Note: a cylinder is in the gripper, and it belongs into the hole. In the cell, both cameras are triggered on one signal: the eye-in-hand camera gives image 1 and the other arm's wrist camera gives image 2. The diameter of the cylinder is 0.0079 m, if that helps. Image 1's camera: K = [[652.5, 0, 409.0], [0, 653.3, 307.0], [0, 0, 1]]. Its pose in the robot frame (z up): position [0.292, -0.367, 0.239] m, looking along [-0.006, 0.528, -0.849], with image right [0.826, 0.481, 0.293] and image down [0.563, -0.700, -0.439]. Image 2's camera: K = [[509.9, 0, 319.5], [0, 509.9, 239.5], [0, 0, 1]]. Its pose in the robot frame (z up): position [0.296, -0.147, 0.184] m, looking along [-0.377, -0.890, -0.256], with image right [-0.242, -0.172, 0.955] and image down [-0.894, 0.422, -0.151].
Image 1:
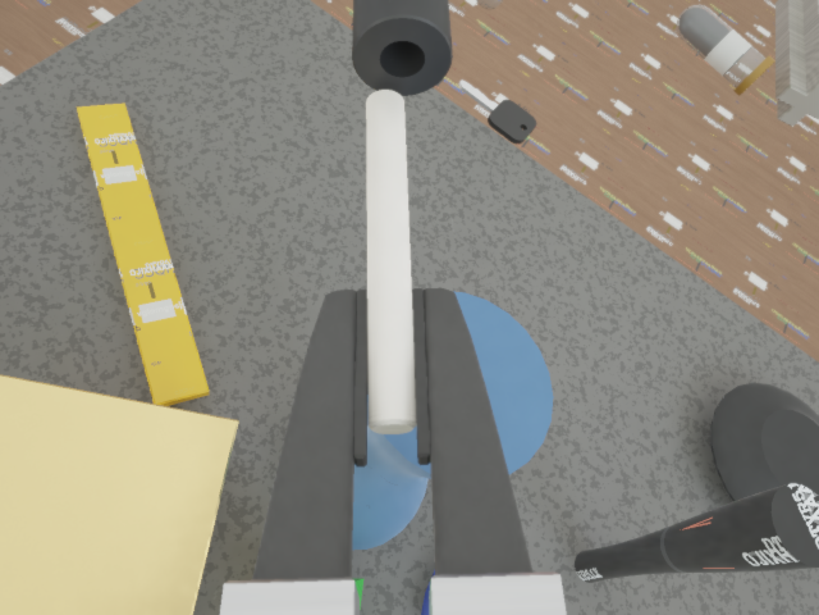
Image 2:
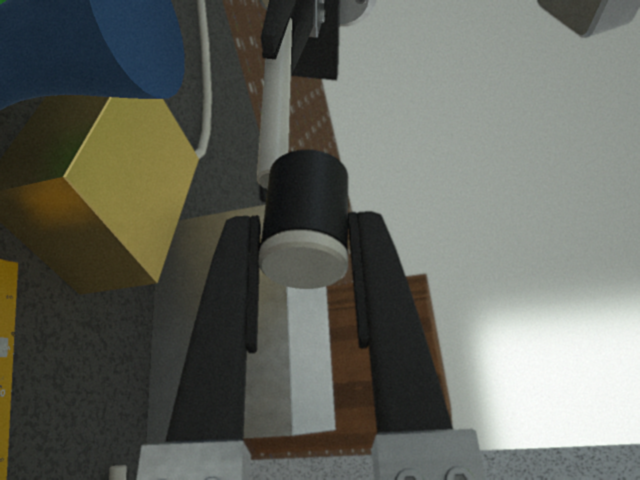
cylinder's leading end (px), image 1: [385, 101]
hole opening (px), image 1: [402, 59]
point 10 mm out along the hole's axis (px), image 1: [403, 97]
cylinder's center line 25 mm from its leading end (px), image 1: [387, 202]
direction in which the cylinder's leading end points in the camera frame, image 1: [-0.03, -0.91, 0.42]
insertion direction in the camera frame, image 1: [-0.03, -0.88, 0.47]
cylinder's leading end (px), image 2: [271, 181]
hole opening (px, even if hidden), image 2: [309, 176]
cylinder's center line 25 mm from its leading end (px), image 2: [275, 113]
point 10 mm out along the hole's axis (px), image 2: [310, 147]
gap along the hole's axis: 1.1 mm
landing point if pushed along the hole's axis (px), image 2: [271, 184]
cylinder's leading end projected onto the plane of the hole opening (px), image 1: [385, 97]

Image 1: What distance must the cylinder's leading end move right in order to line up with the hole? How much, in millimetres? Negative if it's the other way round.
3.6

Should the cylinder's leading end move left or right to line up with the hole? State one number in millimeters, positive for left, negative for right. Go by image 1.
-3.6

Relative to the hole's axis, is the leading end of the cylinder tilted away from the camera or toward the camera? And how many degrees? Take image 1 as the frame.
3° toward

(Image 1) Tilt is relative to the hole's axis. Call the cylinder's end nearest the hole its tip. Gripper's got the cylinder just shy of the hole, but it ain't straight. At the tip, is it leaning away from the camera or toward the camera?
Toward

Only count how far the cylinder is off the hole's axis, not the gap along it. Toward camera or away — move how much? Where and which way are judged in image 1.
9.7 mm toward the camera.

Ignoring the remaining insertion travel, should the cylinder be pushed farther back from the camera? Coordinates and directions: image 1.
No.

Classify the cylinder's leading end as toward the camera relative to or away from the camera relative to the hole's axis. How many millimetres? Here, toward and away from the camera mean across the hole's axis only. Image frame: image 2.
4.8 mm away
